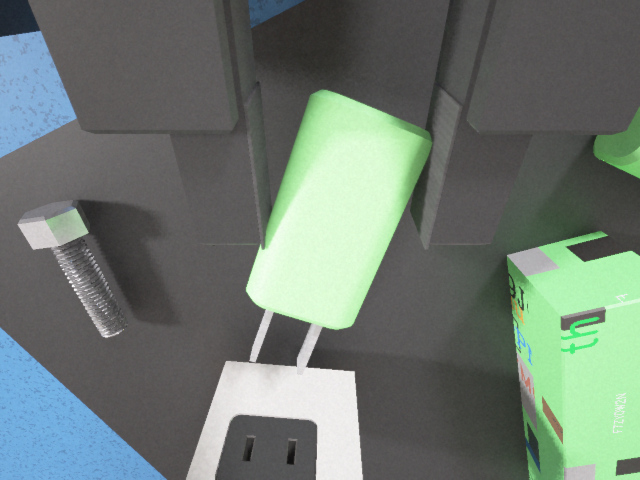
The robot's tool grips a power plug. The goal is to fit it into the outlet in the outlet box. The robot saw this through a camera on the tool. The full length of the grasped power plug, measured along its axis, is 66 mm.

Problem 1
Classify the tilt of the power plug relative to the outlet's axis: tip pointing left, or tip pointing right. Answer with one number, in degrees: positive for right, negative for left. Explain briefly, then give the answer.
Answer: Tip at (276, 361)
50 mm back along its center line: (345, 184)
If it were straight, that would be at (284, 180)
The difference has a component of 64.1 px right
At about 4.69 px/mm, that's 64.1 / 4.69 = 13.7 mm
Its rear end leans asin(13.7 / 50) = 16° that way, so its tip points left
Final answer: -16

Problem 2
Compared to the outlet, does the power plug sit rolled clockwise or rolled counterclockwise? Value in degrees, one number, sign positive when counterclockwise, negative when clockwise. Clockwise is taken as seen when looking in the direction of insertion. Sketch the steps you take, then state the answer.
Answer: Across its tip, its midline runs from (250, 354) to (301, 368)
Matched to the outlet, that would run from (251, 353) to (301, 368)
So it's rolled about 2° counterclockwise
Final answer: 2

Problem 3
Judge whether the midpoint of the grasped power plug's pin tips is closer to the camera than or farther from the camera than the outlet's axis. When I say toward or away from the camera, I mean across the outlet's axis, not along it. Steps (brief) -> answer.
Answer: Tip at (276, 361), outlet at (270, 449)
Gap along the axis ≈ 31.0 mm
Pushed straight in, it lands at (273, 433)
Its miss has a component of 16.4 px farther from the camera
Scale that way ≈ 3.19 px/mm
Offset = 16.4 / 3.19 = 5.1 mm
Final answer: Farther

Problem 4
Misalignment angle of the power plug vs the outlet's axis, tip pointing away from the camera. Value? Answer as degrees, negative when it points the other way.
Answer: -10

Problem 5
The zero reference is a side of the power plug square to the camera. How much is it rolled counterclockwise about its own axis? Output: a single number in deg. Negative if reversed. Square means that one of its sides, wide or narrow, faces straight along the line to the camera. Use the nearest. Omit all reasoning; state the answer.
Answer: 9
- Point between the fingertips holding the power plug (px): (342, 229)
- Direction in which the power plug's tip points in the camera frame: [-0.35, 0.89, 0.29]
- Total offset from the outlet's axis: 5.2 mm
